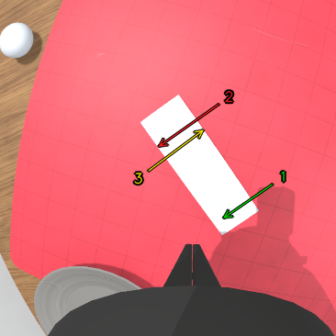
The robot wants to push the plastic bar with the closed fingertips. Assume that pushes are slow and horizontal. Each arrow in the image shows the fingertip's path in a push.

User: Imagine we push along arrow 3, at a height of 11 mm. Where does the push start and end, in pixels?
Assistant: From (148, 170) to (202, 130)

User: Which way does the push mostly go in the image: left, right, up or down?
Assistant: right

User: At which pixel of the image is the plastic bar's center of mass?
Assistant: (201, 166)

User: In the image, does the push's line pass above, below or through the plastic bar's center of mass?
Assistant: Above it

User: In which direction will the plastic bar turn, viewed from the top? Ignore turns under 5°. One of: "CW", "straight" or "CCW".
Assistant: CW
